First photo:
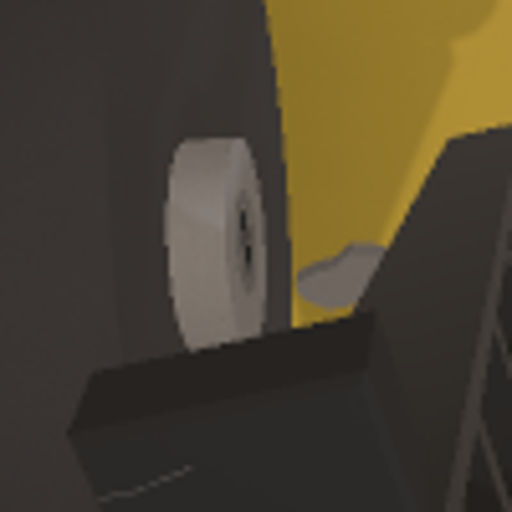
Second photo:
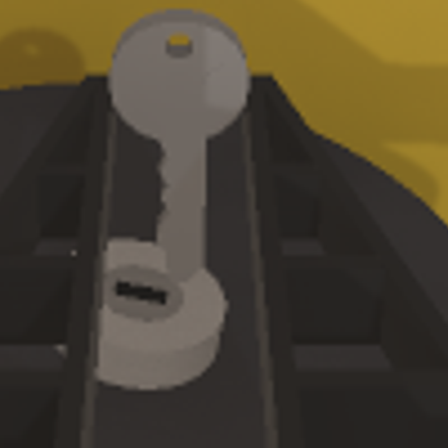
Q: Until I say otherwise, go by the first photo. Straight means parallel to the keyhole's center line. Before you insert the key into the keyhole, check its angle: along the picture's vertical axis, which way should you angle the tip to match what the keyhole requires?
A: Up
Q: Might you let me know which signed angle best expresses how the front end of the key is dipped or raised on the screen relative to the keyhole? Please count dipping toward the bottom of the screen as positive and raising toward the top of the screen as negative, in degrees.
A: +8°
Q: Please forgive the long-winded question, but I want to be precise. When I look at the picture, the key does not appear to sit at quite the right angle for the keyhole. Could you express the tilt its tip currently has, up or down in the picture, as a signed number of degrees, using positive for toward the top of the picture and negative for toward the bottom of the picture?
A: -8°
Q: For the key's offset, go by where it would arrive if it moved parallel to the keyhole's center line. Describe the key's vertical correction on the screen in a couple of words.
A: Move it up
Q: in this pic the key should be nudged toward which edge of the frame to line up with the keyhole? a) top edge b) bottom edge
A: a
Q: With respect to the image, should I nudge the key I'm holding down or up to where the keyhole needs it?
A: up
